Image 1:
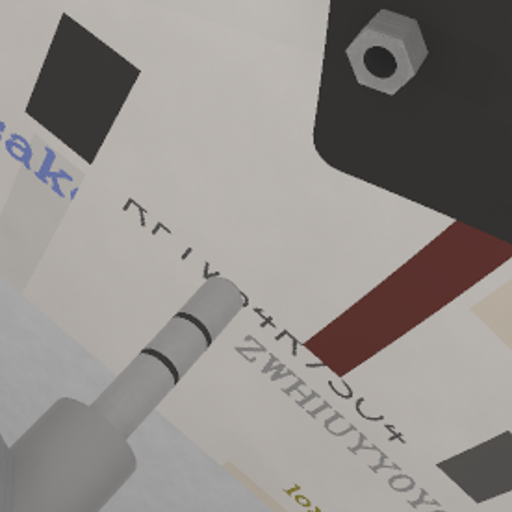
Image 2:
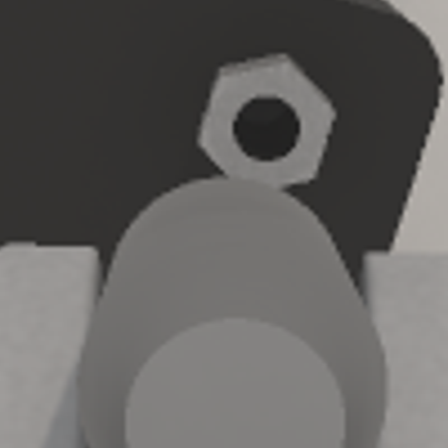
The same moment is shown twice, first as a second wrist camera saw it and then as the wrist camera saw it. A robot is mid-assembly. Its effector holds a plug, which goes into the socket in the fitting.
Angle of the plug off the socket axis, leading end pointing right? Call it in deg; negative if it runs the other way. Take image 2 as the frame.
0

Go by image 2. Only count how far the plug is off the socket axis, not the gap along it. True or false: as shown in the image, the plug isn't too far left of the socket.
False

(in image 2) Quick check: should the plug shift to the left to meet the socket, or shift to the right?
It should shift to the right.

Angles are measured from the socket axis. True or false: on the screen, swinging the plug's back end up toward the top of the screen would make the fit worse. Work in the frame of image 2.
True

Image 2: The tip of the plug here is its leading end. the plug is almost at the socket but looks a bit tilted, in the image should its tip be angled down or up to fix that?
its tip should be angled up.
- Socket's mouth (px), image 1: (380, 62)
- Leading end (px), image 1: (227, 290)
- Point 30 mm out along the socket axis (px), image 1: (320, 144)
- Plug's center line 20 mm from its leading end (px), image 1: (143, 384)
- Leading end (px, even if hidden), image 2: (222, 229)
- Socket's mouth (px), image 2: (266, 128)
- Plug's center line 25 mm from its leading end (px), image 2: (225, 280)
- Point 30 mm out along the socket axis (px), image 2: (275, 174)
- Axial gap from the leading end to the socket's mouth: 62.1 mm
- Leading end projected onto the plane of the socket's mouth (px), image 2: (220, 118)
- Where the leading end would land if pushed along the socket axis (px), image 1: (378, 83)

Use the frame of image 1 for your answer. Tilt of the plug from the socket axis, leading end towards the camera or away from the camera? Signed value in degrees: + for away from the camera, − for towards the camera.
-2

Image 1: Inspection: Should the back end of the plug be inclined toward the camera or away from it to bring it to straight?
The back end should be inclined 2° toward the camera.
